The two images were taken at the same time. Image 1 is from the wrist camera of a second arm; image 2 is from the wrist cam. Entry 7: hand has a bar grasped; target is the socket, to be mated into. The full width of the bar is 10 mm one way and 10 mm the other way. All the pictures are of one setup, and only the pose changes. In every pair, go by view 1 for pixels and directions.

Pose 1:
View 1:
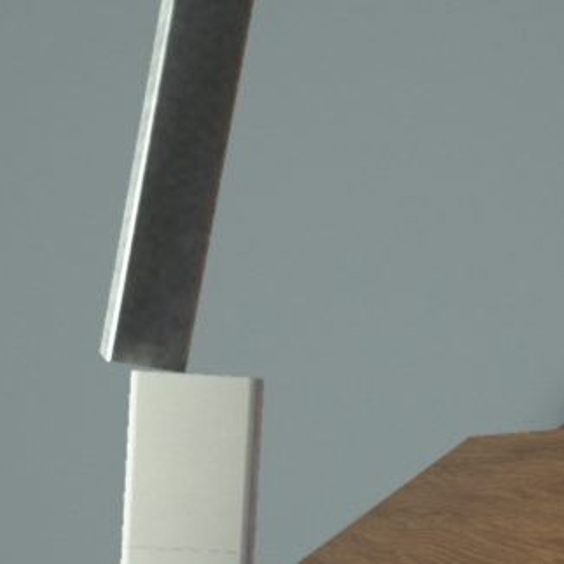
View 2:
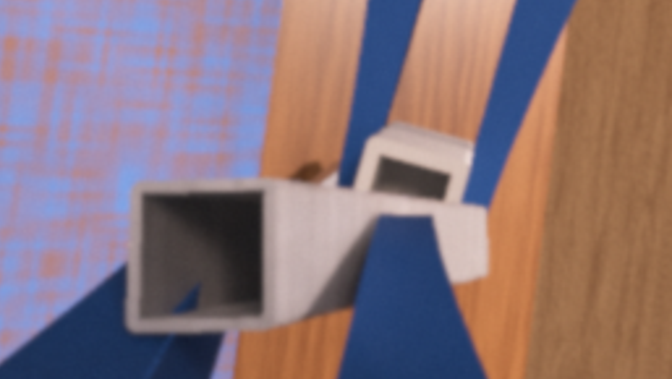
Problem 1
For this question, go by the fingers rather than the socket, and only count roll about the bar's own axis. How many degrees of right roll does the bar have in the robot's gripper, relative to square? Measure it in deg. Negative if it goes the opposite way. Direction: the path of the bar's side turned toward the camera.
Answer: 3
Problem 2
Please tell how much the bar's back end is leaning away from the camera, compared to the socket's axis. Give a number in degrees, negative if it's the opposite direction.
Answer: -5
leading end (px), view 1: (141, 362)
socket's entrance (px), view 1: (201, 375)
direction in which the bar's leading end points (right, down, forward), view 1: [-0.20, 0.98, 0.09]
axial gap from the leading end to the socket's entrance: 1.2 mm

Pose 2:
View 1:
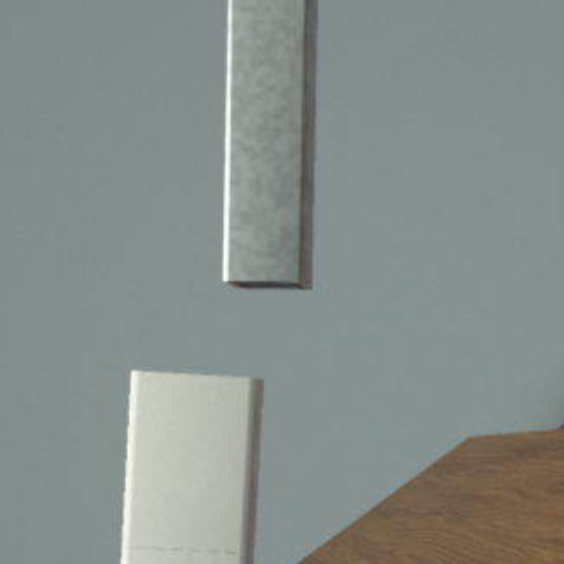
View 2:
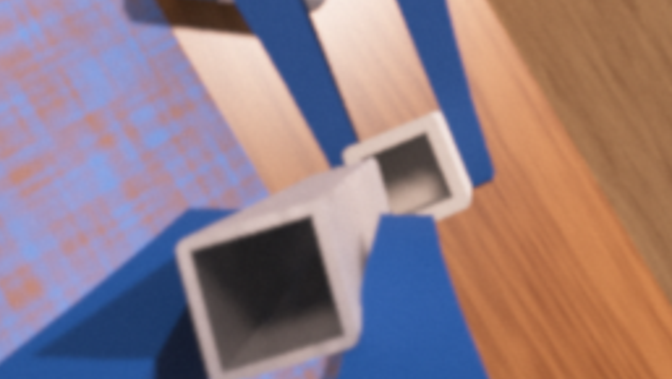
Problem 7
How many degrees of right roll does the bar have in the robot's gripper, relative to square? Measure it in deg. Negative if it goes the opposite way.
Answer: 18
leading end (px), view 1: (268, 285)
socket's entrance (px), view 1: (201, 375)
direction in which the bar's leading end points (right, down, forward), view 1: [-0.02, 1.00, 0.03]
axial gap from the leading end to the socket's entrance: 11.9 mm

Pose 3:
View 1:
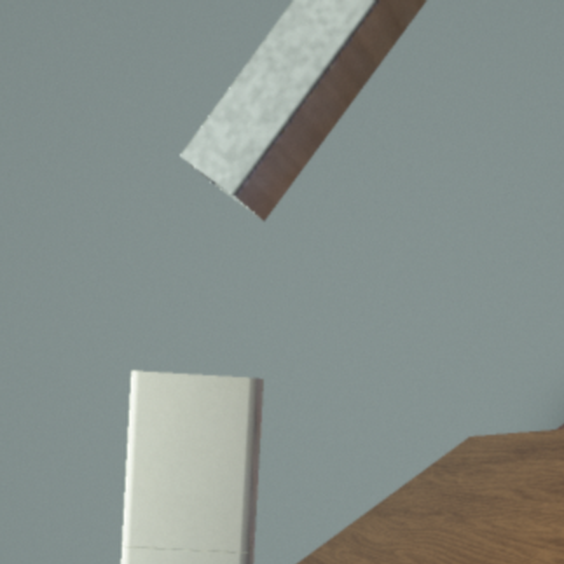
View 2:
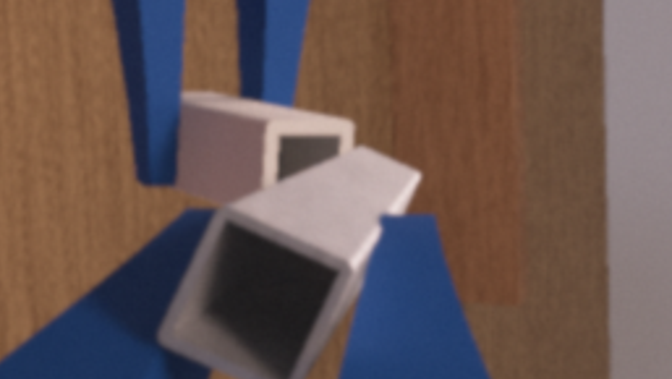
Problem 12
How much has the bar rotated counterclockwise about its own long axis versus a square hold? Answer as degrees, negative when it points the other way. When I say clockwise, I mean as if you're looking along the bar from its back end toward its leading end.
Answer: -23
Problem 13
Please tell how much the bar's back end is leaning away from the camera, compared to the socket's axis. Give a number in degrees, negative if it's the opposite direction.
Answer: -8
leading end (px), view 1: (222, 189)
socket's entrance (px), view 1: (201, 375)
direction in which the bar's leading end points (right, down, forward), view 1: [-0.60, 0.80, 0.05]
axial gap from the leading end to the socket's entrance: 23.6 mm

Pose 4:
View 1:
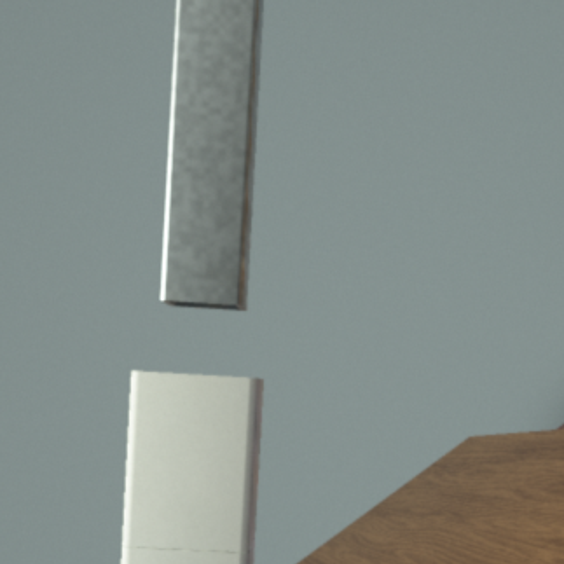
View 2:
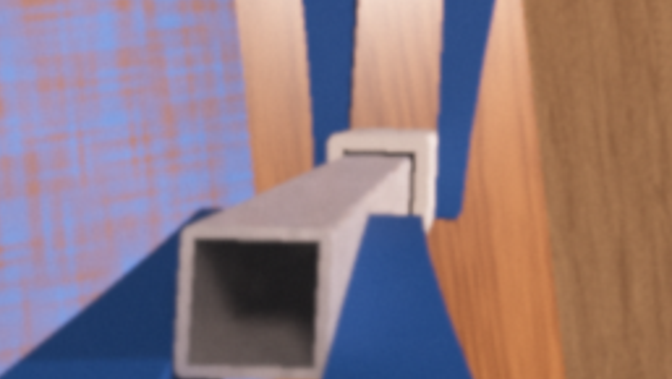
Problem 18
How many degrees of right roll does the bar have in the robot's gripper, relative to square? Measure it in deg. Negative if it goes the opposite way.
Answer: 0
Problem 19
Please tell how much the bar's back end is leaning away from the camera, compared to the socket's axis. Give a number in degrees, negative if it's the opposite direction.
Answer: 0
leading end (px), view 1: (204, 305)
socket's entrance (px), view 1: (201, 375)
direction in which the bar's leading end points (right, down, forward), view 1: [-0.06, 1.00, 0.02]
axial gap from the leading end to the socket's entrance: 8.8 mm

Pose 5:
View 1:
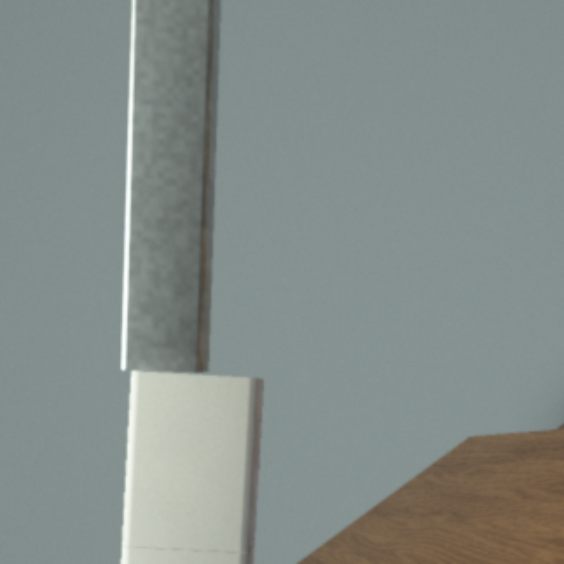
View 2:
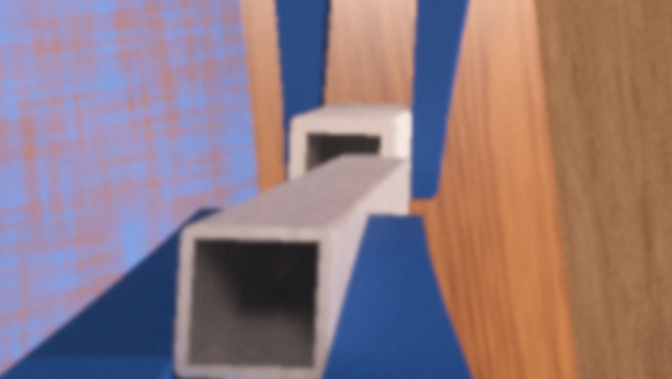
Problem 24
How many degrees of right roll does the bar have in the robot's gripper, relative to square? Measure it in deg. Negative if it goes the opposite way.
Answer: 0
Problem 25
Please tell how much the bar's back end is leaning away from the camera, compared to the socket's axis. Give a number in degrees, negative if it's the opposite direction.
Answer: -2
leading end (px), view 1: (166, 370)
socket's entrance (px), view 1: (201, 375)
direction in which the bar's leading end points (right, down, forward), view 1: [-0.04, 1.00, 0.06]
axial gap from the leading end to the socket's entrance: 0.4 mm

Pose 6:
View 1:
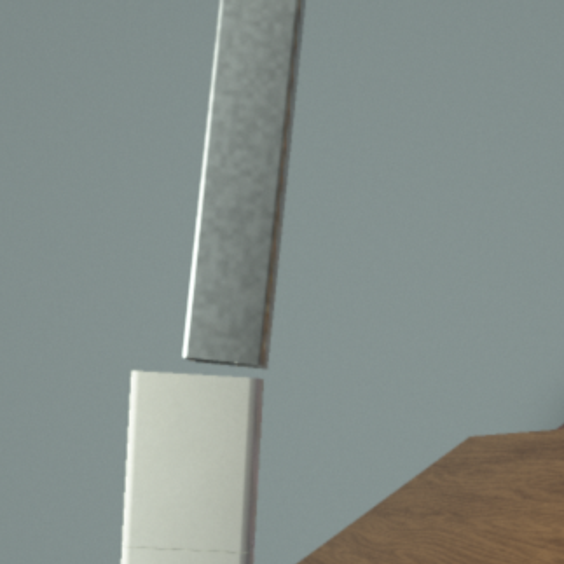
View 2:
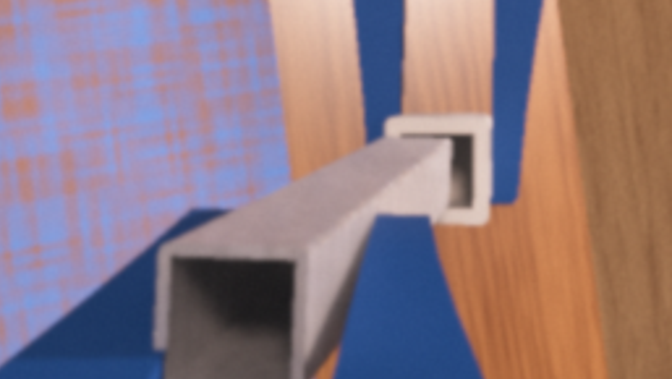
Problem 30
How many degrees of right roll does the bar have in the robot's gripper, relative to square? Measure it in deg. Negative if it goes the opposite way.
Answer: 0
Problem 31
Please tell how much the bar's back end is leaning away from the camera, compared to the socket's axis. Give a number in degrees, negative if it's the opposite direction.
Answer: 1
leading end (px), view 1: (226, 363)
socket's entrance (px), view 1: (201, 375)
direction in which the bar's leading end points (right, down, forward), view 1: [-0.10, 0.99, -0.01]
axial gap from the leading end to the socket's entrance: 1.7 mm
